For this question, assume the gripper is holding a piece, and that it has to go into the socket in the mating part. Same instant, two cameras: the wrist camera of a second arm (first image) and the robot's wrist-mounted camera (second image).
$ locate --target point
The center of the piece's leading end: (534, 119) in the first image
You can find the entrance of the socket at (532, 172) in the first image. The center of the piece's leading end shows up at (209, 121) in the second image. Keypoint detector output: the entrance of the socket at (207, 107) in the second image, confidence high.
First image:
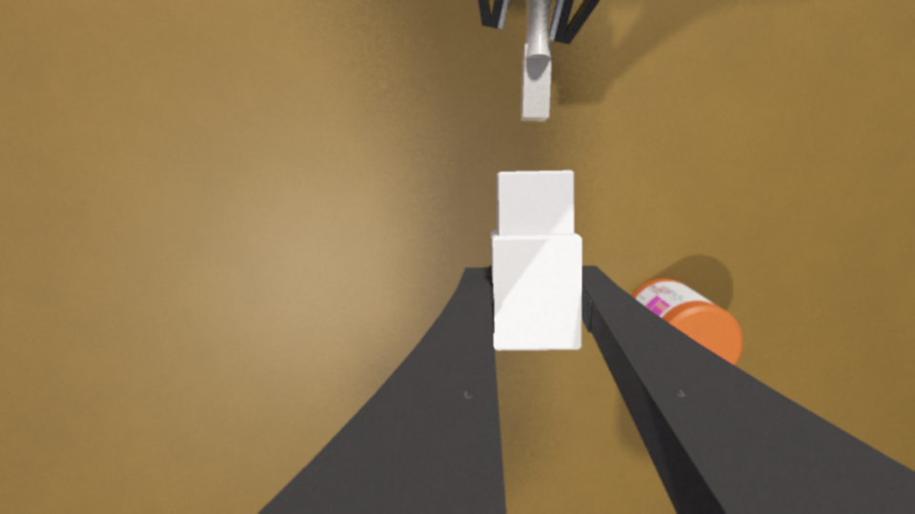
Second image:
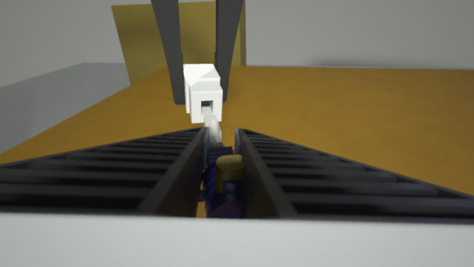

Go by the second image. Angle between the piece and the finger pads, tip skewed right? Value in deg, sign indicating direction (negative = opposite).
-11.0
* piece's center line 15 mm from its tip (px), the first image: (536, 51)
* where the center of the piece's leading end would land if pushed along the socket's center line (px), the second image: (205, 109)
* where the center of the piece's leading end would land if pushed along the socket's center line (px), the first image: (534, 172)
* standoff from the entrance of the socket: 12.0 mm
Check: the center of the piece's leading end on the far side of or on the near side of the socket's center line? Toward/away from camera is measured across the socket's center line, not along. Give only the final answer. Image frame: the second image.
far side
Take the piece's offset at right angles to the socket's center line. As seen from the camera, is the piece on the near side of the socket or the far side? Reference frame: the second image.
far
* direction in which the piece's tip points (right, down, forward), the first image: [-0.02, 0.99, 0.12]
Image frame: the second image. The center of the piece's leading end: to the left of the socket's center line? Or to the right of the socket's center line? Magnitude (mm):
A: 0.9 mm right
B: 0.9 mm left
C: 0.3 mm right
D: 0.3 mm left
B
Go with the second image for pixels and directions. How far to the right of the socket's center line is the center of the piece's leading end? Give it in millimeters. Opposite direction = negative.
-0.9
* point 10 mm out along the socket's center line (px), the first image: (532, 127)
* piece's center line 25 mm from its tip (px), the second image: (217, 154)
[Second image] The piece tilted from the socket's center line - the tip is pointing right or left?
right
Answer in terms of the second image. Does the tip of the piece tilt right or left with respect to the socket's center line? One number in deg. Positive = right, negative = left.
+2.3
